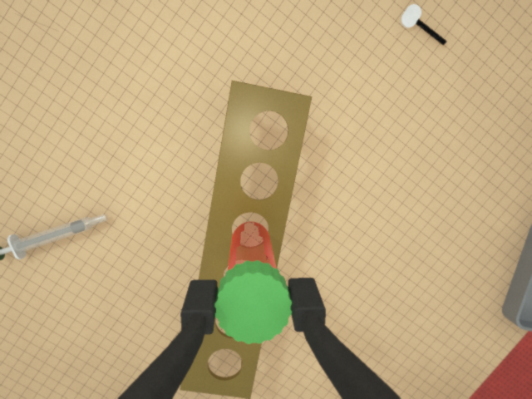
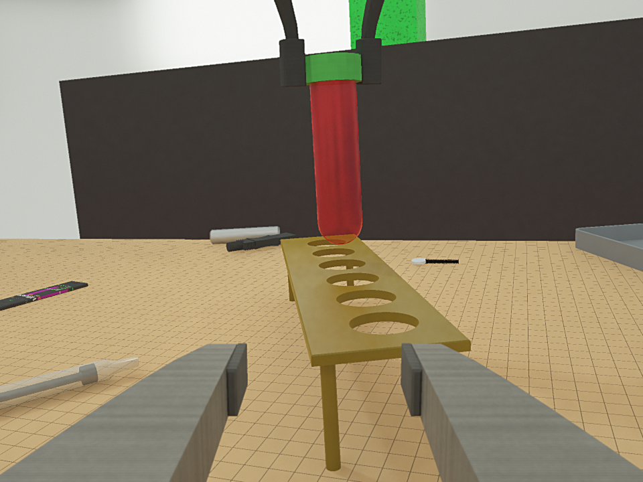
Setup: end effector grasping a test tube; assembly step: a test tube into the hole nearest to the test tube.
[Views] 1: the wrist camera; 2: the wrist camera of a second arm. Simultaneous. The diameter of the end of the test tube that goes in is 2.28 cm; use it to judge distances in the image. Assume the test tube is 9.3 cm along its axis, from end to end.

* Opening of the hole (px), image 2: [342, 264]
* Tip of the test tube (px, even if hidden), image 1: [250, 235]
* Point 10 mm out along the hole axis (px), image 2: [341, 245]
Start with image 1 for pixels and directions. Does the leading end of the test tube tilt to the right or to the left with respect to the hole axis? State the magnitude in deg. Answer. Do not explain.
0°
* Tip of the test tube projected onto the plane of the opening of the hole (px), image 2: [342, 264]
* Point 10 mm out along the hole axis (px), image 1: [250, 235]
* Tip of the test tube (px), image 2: [341, 243]
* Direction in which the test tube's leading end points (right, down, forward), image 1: [-0.05, -0.17, 0.98]
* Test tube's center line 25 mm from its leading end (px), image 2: [338, 195]
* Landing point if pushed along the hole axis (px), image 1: [250, 230]
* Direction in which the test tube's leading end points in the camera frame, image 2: [0.06, 0.98, 0.18]
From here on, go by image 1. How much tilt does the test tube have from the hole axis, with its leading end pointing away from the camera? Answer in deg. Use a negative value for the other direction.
0
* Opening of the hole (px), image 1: [250, 230]
